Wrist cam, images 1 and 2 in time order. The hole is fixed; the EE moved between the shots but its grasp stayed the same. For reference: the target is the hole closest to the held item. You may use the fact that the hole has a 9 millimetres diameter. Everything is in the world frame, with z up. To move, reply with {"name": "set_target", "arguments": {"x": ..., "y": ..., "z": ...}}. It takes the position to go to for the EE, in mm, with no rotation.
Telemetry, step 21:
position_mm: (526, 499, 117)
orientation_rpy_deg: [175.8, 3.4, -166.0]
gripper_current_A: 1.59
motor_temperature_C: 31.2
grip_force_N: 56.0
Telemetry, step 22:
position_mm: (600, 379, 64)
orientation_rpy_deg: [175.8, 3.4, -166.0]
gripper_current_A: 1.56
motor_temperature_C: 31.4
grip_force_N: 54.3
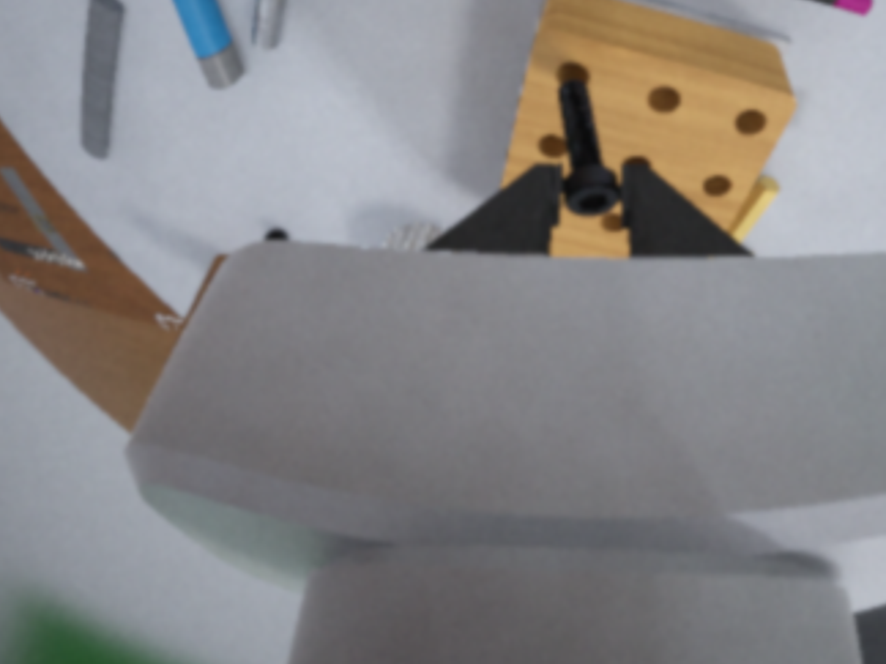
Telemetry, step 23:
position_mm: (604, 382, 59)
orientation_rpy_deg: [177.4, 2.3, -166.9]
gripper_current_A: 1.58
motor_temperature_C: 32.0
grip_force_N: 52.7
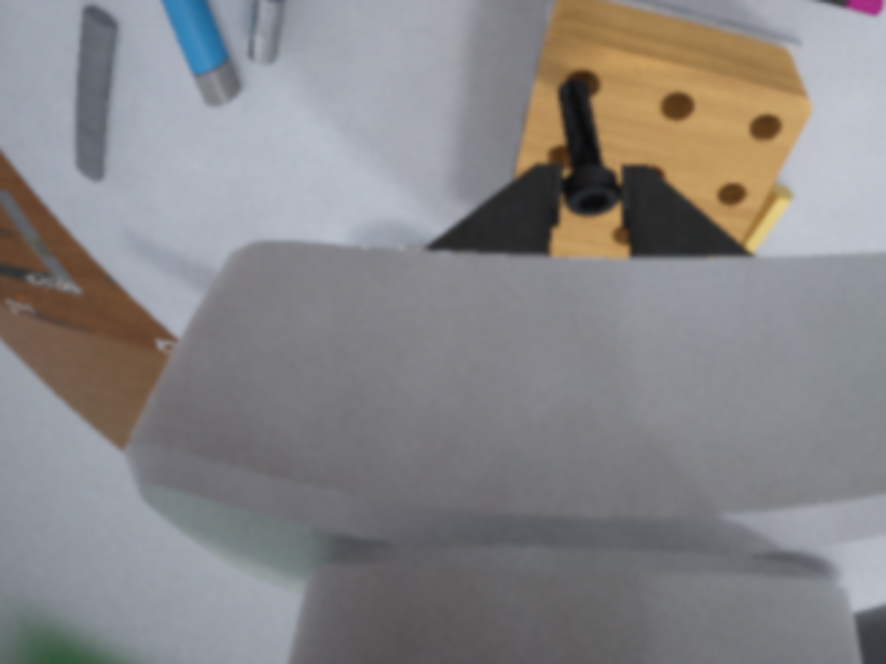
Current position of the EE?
(604, 382, 59)
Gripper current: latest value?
1.58 A
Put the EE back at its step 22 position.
{"name": "set_target", "arguments": {"x": 600, "y": 379, "z": 64}}
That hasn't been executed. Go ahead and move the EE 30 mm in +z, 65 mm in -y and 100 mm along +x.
{"name": "set_target", "arguments": {"x": 704, "y": 317, "z": 89}}
